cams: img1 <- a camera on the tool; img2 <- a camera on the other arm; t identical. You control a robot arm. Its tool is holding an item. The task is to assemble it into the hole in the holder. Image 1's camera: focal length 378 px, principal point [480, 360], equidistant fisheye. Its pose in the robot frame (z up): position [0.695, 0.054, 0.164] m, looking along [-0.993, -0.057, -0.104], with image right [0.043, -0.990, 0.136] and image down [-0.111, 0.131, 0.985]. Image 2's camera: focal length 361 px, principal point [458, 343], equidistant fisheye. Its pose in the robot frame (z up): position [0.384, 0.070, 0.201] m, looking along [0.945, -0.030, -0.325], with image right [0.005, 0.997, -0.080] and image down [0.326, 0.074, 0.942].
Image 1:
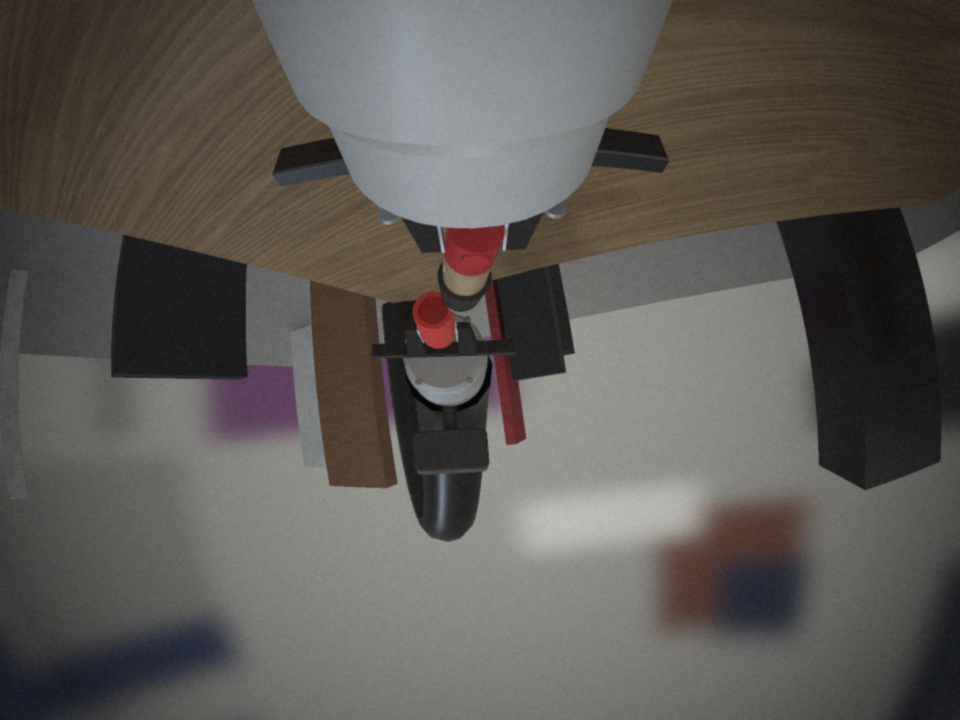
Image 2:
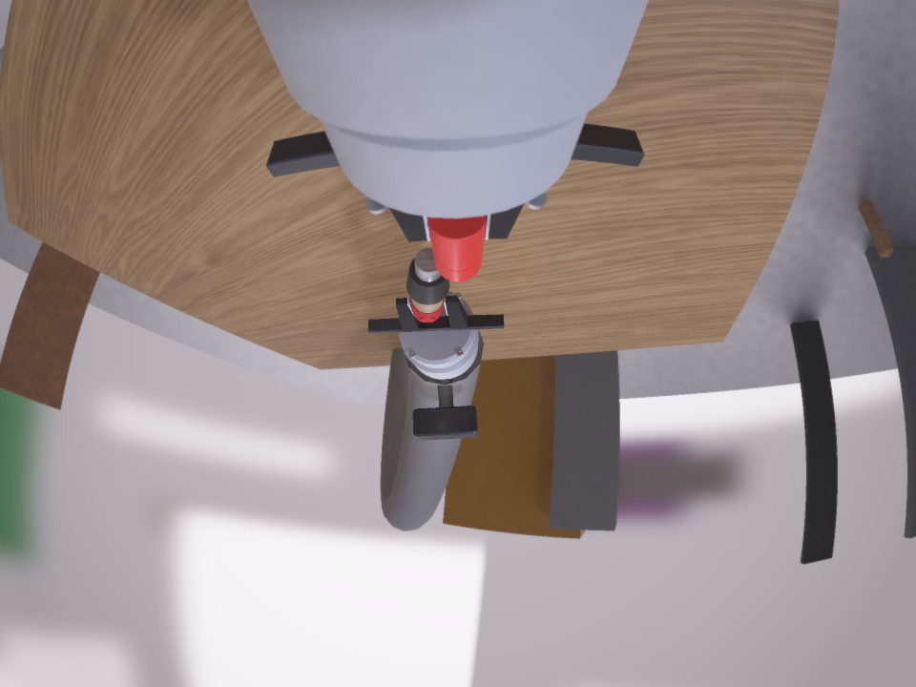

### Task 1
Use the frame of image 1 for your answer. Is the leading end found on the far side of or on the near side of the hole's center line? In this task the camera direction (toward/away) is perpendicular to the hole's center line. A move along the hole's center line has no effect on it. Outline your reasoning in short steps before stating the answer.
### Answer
Image 1: leading end at [458, 301], hole at [432, 310]
Image 2: leading end at [429, 259], hole at [458, 260]
Let g be the gap along the axis, d the offset away from image 1's camera, and s the offset to the right in image 1
s ≈ 13.1 mm
In image 1 it looks 0.9 mm out along the axis: 0.36 g + 0.93 d - 0.09 s = 0.9
In image 2 it looks -1.0 mm out along the axis: 0.44 g - 0.89 d - 0.13 s = -1.0
Solving: g = 3.4 mm, d = 0.9 mm
=> Far side
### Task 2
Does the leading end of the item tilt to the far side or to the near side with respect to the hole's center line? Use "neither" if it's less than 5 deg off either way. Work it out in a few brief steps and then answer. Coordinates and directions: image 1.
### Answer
Leading end at [458, 301]
50 mm back along its center line: [470, 251]
If it were straight, that would be at [455, 250]
The difference has a component of 2.8 px to the near side
At about 2.41 px/mm, that's 2.8 / 2.41 = 1.2 mm
Its tail end leans asin(1.2 / 50) = 1° that way, so its leading end points to the far side
=> neither
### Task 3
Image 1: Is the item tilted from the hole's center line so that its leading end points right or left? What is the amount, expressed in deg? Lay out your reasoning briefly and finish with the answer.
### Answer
Leading end at [458, 301]
50 mm back along its center line: [470, 251]
If it were straight, that would be at [455, 250]
The difference has a component of 14.7 px right
At about 2.79 px/mm, that's 14.7 / 2.79 = 5.3 mm
Its tail end leans asin(5.3 / 50) = 6° that way, so its leading end points left
=> Left, 6 deg
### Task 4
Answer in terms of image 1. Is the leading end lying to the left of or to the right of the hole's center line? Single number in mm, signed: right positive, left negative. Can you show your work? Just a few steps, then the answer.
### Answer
Leading end at [458, 301], hole at [432, 310]
Gap along the axis ≈ 3.5 mm
Pushed straight in, it lands at [459, 303]
Its miss has a component of 26.8 px right
Scale that way ≈ 2.05 px/mm
Offset = 26.8 / 2.05 = 13.1 mm
=> 13.1
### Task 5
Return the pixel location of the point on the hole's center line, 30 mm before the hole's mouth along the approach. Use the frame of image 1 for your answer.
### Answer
[426, 285]
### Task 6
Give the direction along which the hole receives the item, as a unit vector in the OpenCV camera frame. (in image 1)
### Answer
[-0.03, 0.22, 0.98]
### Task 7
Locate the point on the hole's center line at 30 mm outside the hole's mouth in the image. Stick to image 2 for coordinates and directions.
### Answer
[459, 286]
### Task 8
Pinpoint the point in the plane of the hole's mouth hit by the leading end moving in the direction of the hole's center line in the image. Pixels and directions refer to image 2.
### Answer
[428, 256]
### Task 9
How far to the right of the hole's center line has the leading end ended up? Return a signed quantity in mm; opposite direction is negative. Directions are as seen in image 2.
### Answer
-12.5
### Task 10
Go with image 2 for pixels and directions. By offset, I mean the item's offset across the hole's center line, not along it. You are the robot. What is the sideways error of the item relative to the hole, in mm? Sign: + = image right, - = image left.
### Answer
-12.5 mm
